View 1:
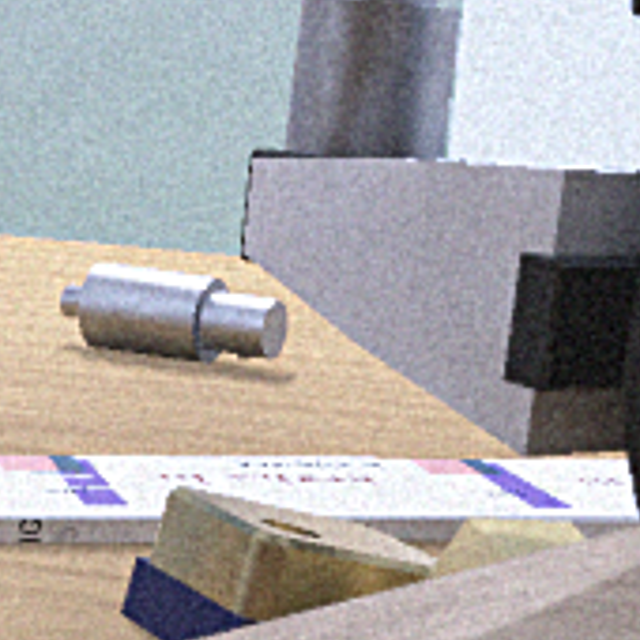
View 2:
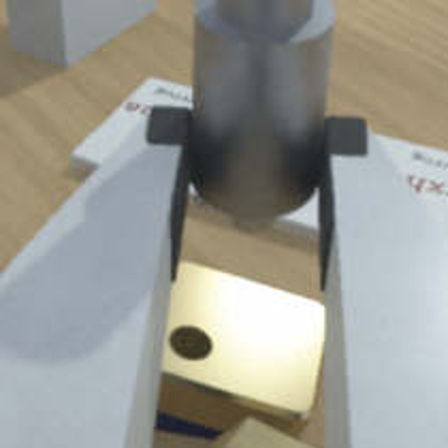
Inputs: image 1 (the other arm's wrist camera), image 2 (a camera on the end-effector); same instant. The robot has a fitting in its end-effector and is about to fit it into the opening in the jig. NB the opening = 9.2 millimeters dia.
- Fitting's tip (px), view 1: (344, 314)
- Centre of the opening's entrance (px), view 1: (290, 528)
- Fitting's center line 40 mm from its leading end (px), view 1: (378, 29)
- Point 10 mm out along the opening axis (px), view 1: (310, 460)
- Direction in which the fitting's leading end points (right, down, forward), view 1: [-0.10, 0.97, 0.24]
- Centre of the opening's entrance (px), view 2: (191, 342)
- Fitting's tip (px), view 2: (252, 217)
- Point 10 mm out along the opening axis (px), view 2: (201, 311)
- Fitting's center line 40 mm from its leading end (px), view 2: (263, 28)
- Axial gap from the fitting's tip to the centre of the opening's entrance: 31 mm
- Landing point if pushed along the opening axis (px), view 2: (214, 323)
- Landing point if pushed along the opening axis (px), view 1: (285, 520)

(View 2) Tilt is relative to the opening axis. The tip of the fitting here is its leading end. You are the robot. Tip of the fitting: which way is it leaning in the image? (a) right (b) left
a

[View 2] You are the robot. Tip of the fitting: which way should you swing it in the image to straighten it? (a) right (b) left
b

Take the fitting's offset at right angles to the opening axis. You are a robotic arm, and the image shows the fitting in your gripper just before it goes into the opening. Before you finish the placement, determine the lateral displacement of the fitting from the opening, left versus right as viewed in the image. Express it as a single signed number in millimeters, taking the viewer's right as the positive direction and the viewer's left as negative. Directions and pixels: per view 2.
+3 mm

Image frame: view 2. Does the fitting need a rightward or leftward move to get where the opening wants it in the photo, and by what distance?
Leftward, 3 mm

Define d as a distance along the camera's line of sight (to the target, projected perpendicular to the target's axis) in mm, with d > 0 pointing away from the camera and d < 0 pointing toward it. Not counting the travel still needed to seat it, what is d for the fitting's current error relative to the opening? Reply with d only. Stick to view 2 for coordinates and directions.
7

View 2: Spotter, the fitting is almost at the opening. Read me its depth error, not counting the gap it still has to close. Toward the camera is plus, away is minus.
-7 mm

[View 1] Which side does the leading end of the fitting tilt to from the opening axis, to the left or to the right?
Right

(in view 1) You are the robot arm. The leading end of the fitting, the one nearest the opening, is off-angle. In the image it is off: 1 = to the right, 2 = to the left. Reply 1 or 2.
1

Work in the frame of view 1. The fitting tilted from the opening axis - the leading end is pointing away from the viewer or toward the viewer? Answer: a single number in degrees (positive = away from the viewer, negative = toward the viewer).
+8.1

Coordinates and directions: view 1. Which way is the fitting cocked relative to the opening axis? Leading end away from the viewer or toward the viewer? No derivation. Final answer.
Away

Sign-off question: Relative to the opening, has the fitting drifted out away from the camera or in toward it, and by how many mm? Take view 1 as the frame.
Out away from the camera, 8 mm

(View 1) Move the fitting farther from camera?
No
